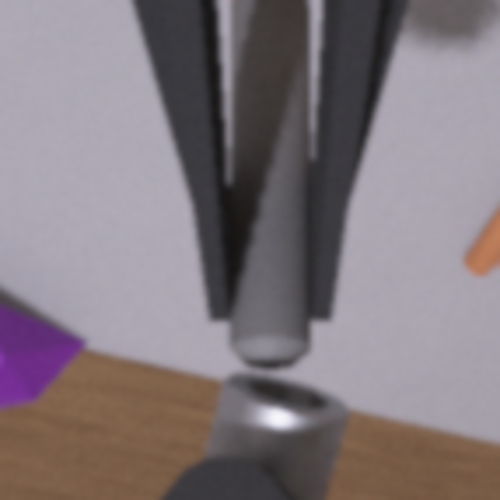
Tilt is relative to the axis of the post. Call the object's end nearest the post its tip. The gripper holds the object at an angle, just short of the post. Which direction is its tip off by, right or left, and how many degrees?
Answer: Right, 14 degrees
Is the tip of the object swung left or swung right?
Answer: It's swung right.
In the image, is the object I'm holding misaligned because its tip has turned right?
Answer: Yes
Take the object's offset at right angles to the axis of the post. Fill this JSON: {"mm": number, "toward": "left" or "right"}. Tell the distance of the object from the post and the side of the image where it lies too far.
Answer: {"mm": 2, "toward": "right"}
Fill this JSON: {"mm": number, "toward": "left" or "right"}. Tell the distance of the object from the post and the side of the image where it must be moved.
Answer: {"mm": 2, "toward": "left"}
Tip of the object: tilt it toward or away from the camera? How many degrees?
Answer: Away, 27°
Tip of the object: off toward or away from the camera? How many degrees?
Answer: Toward, 27°
